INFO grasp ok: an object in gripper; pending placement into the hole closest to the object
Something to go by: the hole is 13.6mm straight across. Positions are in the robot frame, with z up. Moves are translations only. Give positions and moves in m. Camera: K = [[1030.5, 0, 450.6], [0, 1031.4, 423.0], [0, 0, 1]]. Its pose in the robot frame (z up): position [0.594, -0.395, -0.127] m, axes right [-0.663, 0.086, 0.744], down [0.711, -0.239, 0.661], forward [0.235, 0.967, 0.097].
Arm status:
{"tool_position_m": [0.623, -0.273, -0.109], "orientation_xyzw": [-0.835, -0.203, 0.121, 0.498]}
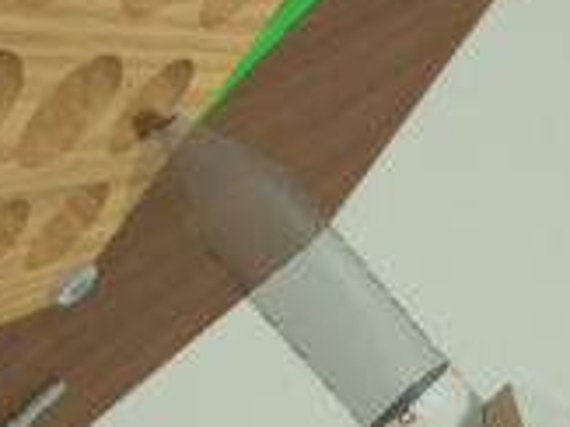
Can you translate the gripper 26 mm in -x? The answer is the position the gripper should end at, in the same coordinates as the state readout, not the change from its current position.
[0.597, -0.273, -0.109]
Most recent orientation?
[-0.835, -0.203, 0.121, 0.498]
